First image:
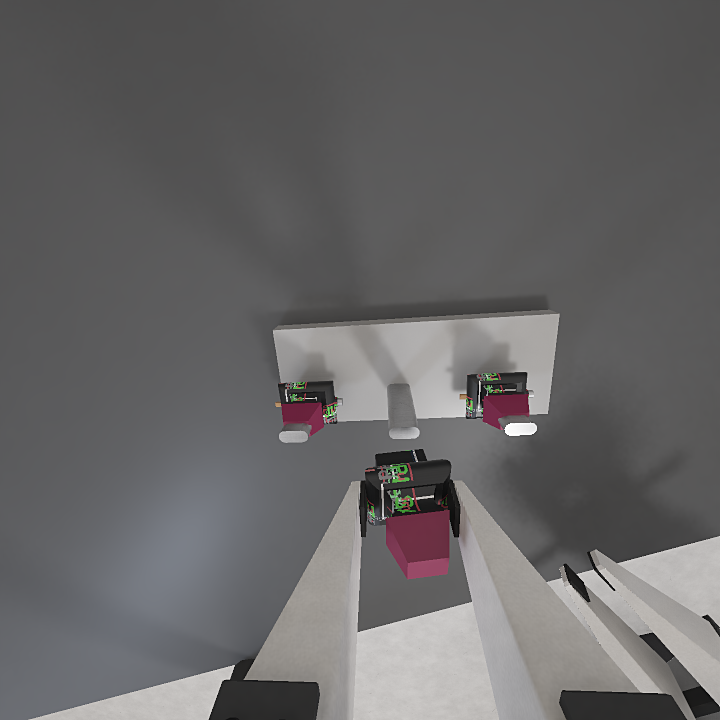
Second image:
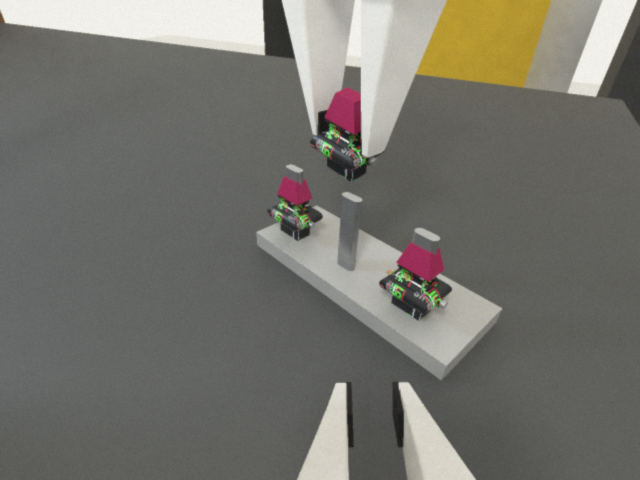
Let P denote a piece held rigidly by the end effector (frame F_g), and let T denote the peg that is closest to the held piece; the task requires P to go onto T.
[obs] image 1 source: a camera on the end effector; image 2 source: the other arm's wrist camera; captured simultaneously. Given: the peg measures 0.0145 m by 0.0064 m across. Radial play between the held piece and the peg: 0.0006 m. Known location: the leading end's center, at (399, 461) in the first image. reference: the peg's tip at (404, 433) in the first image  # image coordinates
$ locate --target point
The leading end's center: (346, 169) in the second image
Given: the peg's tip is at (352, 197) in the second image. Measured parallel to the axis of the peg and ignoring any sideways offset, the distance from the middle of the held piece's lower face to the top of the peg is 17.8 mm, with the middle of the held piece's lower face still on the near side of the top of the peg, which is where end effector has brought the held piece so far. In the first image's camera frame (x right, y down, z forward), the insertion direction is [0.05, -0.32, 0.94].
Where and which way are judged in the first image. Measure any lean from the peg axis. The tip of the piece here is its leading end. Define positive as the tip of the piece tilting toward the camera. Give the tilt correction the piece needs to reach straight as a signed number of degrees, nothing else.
-11
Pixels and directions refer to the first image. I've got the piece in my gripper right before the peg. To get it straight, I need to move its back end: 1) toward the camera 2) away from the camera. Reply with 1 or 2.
1
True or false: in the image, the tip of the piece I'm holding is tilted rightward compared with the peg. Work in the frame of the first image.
False
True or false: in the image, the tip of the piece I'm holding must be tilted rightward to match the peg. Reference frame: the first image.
True
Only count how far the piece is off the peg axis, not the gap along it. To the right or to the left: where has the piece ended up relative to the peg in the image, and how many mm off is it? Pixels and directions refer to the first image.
To the left, 3.7 mm
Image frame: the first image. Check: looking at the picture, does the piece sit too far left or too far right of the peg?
Too far left
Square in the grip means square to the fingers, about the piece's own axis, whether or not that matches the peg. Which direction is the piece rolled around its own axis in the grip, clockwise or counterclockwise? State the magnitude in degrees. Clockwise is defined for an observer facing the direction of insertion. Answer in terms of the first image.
clockwise, 1 degree
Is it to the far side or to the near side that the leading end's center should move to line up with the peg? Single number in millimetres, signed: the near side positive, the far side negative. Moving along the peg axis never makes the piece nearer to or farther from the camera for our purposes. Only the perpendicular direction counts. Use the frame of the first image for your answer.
3.1
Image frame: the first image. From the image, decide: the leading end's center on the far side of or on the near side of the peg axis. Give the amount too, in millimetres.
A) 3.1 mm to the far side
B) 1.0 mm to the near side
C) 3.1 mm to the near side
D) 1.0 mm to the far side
A
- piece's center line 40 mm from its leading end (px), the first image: (423, 551)
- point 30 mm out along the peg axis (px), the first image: (409, 473)
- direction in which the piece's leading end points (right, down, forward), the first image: [-0.10, -0.47, 0.87]
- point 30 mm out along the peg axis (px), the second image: (356, 149)
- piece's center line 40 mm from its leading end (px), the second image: (350, 105)
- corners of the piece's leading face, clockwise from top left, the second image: (326, 166), (341, 157), (366, 173), (351, 182)
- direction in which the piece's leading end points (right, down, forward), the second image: [0.00, 0.67, 0.75]
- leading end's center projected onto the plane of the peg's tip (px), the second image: (344, 196)
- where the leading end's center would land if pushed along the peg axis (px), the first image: (397, 439)
